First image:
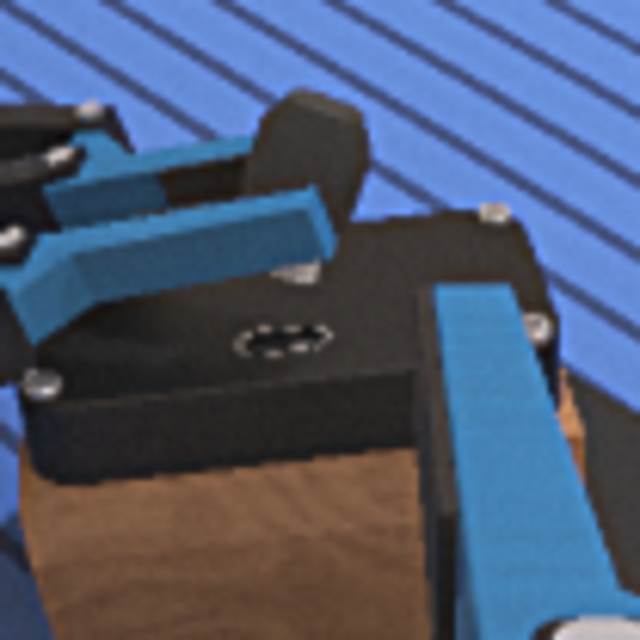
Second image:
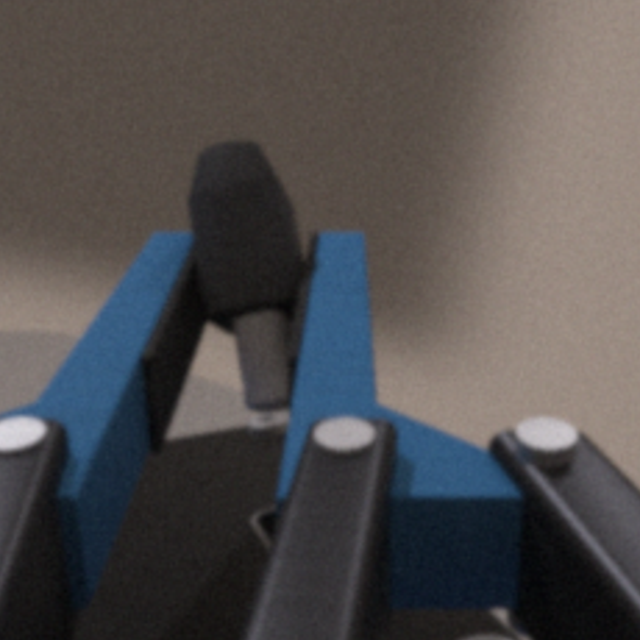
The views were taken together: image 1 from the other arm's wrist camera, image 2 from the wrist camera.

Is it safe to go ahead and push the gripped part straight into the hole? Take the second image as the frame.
No. Swing the gripped part's rear end 4 degrees to the right and 20 degrees nearer to the camera, pivoting on its tip. Roll it 20 degrees anticlockwise, as seen from its rear end. Then guide it straight in.
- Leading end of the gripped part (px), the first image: [276, 266]
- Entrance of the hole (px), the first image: [283, 340]
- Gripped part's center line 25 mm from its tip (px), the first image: [318, 132]
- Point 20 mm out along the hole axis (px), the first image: [272, 236]
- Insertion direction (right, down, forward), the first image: [0.07, 0.83, 0.56]
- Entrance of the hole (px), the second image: [290, 528]
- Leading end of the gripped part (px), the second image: [278, 407]
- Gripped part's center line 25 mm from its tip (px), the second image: [241, 197]
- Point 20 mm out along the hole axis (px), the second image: [272, 359]
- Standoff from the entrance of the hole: 0.0144 m
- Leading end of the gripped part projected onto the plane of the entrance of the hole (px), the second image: [291, 527]
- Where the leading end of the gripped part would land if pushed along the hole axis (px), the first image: [284, 340]
